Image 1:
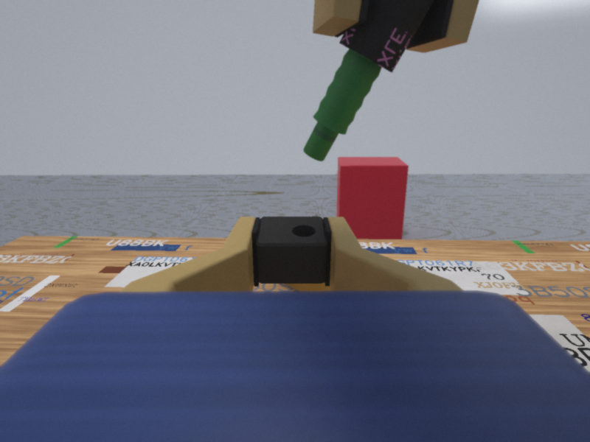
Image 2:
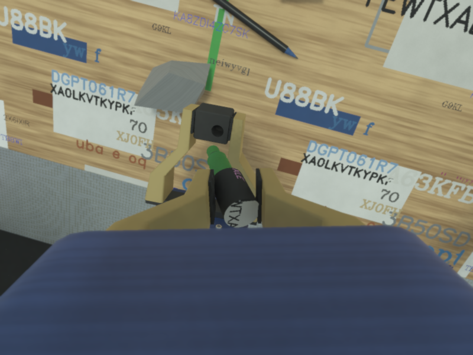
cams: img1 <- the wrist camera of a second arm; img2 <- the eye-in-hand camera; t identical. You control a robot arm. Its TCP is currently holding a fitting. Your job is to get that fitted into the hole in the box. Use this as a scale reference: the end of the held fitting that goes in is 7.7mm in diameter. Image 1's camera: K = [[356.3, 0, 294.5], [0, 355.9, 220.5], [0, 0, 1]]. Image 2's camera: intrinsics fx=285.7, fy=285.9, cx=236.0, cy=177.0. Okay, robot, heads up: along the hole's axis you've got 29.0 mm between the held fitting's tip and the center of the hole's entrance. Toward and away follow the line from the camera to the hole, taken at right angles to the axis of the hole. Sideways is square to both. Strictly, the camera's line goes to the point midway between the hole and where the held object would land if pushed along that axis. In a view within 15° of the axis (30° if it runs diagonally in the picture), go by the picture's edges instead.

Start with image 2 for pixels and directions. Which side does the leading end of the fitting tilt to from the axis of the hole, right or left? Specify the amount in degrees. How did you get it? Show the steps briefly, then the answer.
Leading end at x=212, y=150
50 mm back along its center line: x=237, y=203
If it were straight, that would be at x=190, y=197
The difference has a component of 45.1 px right
At about 2.12 px/mm, that's 45.1 / 2.12 = 21.3 mm
Its tail end leans asin(21.3 / 50) = 25° that way, so its leading end points left
Final answer: left, 25 deg
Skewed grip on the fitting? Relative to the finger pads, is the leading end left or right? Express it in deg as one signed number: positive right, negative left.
-17
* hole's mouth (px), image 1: x=303, y=230
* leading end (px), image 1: x=313, y=155
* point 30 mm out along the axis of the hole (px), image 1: x=305, y=151
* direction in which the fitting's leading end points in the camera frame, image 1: [-0.44, 0.78, 0.45]
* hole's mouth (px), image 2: x=217, y=131
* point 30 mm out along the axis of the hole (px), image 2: x=207, y=149
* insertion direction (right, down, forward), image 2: [0.14, -0.52, 0.85]
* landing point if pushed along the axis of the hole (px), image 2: x=221, y=132
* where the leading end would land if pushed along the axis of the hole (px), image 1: x=311, y=231
